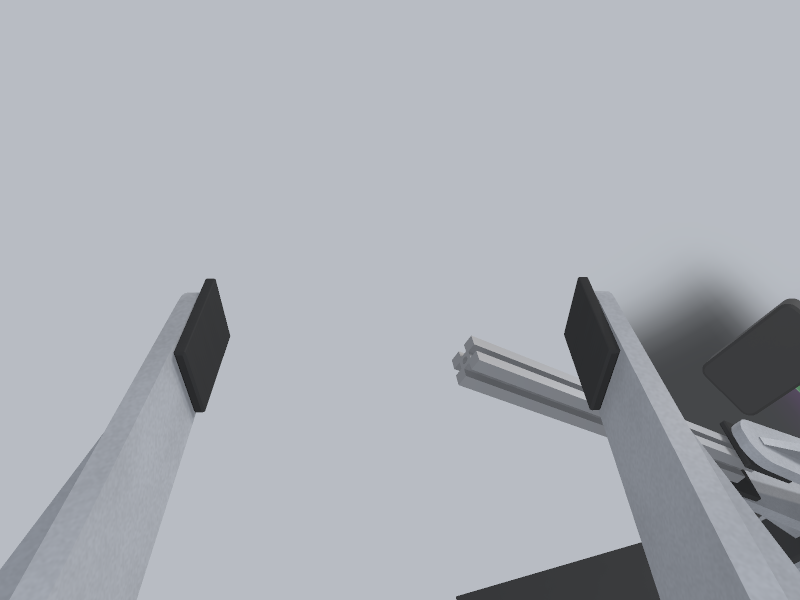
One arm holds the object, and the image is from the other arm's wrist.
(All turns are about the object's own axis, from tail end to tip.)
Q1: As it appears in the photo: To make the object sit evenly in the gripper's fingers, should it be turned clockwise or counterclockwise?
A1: clockwise
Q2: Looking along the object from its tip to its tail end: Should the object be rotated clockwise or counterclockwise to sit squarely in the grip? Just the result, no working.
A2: clockwise
